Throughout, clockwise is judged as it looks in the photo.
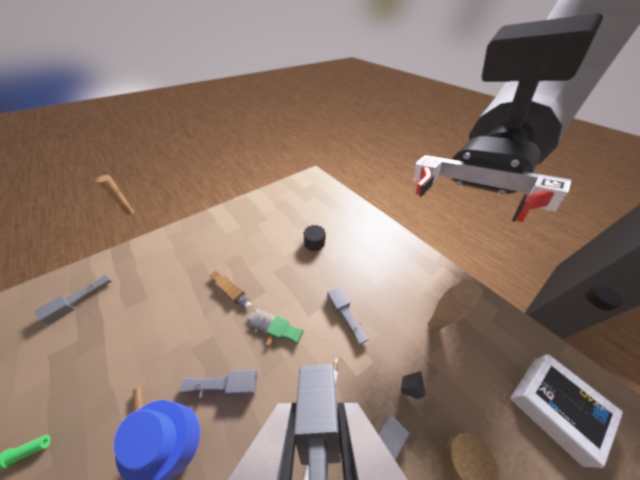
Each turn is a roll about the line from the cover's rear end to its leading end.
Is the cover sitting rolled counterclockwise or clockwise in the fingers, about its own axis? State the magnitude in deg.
Counterclockwise, 6°
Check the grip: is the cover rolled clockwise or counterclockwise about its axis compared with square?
Counterclockwise
